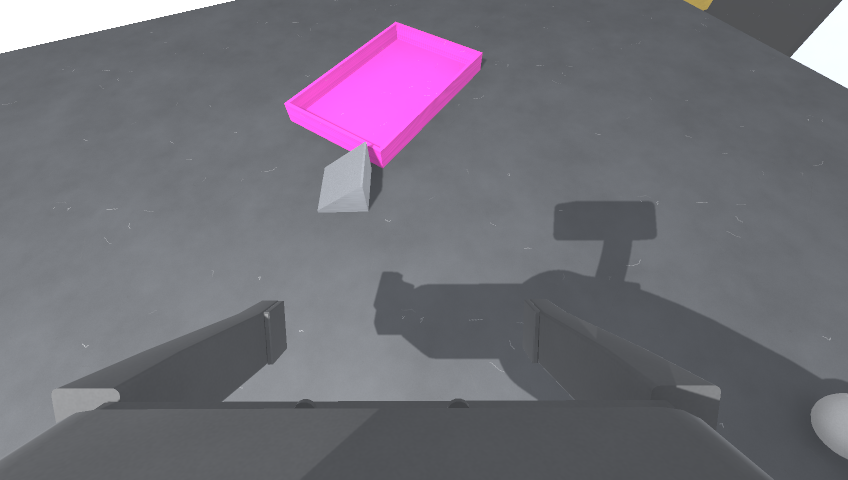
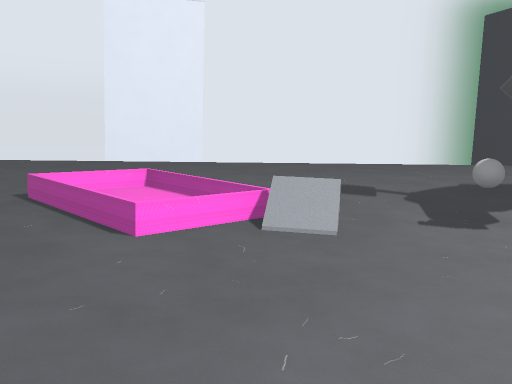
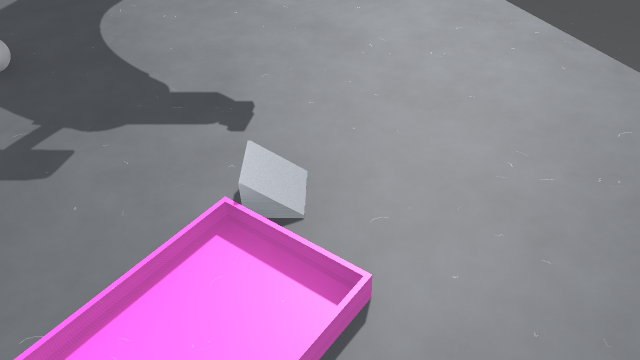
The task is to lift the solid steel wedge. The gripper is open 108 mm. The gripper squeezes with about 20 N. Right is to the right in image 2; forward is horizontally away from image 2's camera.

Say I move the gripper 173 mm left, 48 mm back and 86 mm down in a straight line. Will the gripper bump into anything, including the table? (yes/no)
no
